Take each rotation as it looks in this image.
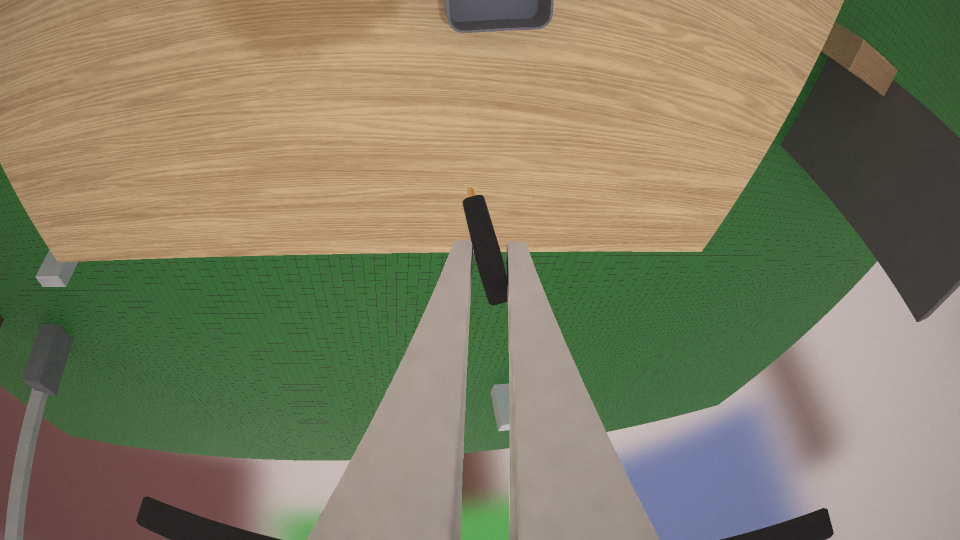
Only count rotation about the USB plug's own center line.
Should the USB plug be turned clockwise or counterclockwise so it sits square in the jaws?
Clockwise
